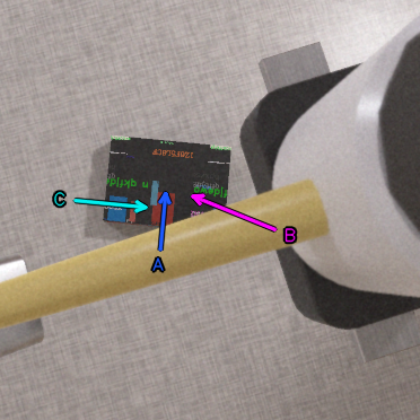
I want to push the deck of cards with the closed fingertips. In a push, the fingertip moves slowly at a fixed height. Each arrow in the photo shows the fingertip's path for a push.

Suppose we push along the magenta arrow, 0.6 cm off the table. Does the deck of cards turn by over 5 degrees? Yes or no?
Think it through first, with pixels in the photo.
The push goes from [274, 229] to [193, 196].
In the photo, it goes mostly left.
The center of mass is at [166, 184].
The push's line passes through the center of mass.
Pushing left, through the center of mass, slides it with almost no turn.
Answer: No
